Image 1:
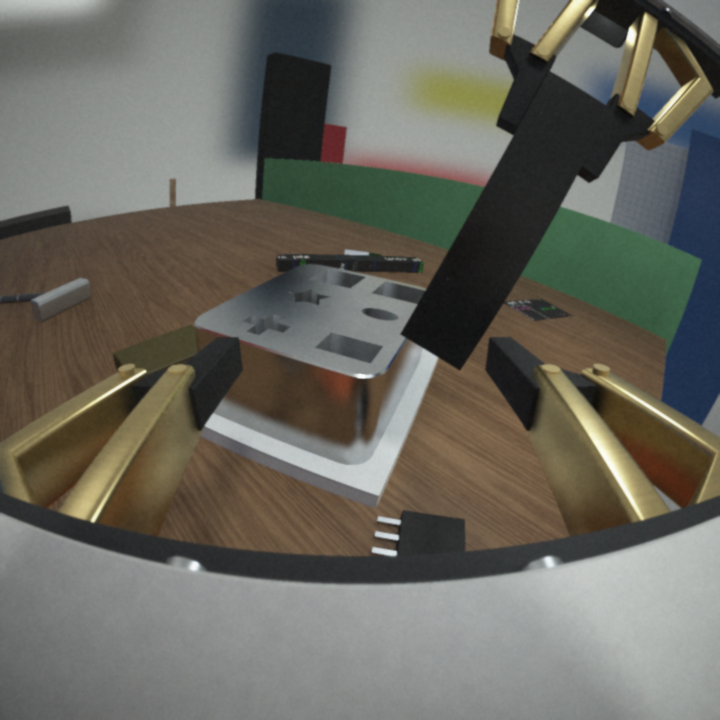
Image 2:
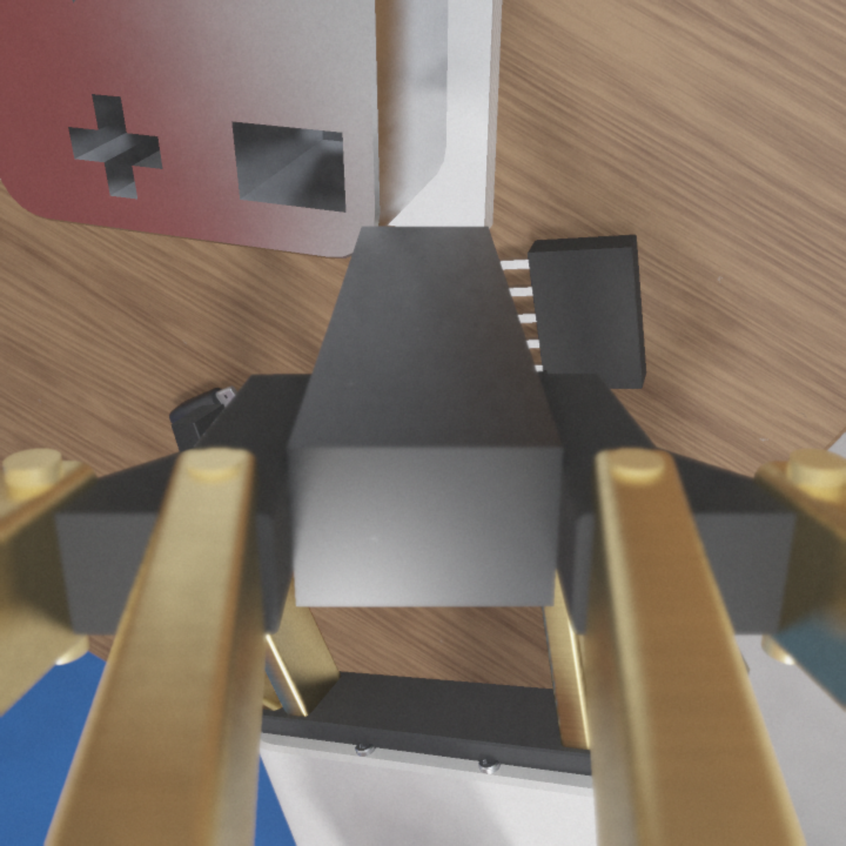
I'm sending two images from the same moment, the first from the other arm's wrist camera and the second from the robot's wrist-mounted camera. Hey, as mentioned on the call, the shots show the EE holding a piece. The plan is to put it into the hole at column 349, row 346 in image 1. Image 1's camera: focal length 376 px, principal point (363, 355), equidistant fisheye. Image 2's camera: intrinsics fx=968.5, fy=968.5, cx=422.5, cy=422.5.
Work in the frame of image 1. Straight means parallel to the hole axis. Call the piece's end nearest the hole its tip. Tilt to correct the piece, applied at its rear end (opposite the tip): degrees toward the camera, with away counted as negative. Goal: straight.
8°

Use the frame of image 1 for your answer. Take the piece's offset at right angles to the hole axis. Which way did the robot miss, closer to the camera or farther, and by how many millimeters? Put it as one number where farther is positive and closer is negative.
-19.1 mm

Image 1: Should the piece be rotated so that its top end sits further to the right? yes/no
no

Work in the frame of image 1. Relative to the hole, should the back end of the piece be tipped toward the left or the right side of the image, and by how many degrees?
Toward the left side, 20 degrees

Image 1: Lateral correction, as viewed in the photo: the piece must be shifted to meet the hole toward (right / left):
Left

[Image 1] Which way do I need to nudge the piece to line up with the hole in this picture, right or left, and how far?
Left, 32.5 mm

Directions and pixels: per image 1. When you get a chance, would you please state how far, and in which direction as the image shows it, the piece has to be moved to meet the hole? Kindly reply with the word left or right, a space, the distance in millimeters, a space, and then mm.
left 32.5 mm
